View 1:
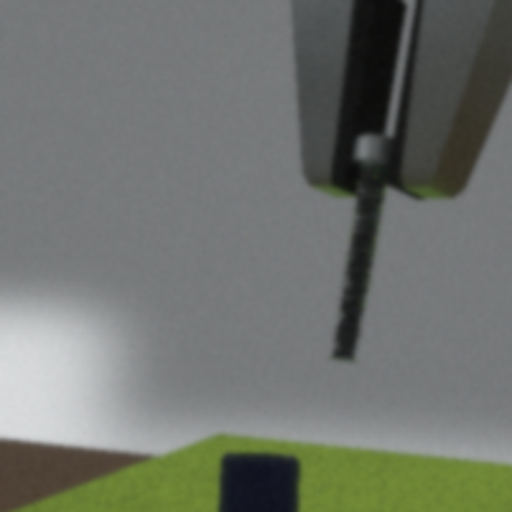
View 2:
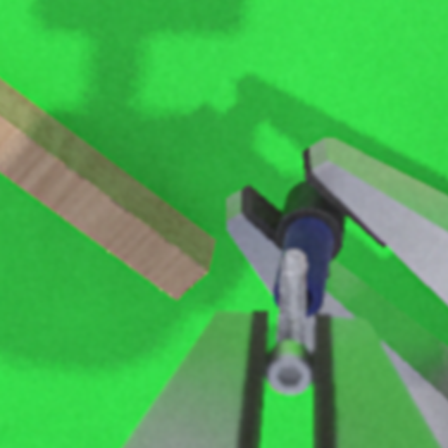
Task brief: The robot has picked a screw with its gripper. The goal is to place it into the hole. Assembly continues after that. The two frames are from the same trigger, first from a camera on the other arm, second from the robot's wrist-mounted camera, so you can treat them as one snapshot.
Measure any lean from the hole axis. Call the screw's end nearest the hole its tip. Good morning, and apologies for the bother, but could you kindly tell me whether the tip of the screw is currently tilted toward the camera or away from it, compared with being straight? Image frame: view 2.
Away
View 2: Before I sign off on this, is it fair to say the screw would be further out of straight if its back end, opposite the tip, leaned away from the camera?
No
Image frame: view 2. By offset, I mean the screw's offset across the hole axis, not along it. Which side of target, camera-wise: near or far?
Near.
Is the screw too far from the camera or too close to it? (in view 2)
Too close to the camera, by 11.9 mm.
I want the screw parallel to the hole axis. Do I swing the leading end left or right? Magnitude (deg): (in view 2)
right, 5°
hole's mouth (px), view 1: (260, 455)
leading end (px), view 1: (343, 361)
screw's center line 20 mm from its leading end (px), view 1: (377, 161)
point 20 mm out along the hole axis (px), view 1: (269, 230)
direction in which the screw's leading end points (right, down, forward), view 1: [-0.17, 0.98, -0.04]
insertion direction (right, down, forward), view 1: [-0.04, 1.00, -0.05]
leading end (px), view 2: (293, 260)
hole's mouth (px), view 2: (297, 298)
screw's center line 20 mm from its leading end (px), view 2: (289, 363)
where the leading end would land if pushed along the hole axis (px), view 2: (302, 221)
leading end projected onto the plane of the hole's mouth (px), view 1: (339, 451)
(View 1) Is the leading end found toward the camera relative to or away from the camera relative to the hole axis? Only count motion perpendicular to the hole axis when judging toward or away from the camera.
away
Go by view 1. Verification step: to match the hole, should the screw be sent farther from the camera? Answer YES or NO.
NO
